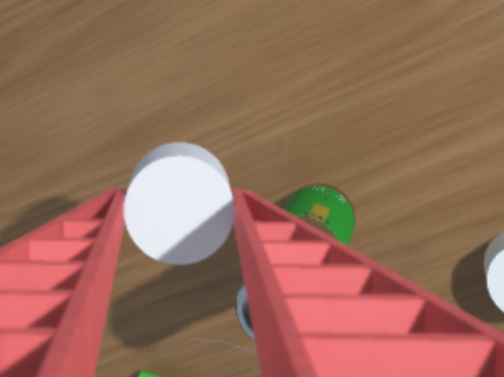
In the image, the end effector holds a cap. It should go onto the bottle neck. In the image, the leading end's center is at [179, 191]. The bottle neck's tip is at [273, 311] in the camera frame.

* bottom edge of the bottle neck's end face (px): [272, 348]
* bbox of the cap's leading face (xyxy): [129, 142, 229, 241]
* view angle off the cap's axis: 13 deg
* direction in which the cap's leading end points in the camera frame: [0.03, -0.07, 1.00]
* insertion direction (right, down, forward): [0.30, -0.07, 0.95]
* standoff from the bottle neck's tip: 5.1 mm
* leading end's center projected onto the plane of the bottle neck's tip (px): [186, 186]
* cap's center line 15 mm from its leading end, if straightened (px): [156, 209]
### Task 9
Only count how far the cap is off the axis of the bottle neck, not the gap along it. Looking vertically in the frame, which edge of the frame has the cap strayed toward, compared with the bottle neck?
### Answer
The top edge
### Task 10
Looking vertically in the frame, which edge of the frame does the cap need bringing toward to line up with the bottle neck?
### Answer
The bottom edge
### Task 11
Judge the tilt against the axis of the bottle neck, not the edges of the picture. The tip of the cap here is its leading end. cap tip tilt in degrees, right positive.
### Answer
-16
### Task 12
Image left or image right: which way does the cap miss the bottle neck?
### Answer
Image left
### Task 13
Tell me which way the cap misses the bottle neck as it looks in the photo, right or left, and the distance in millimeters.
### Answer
Left, 18.1 millimeters
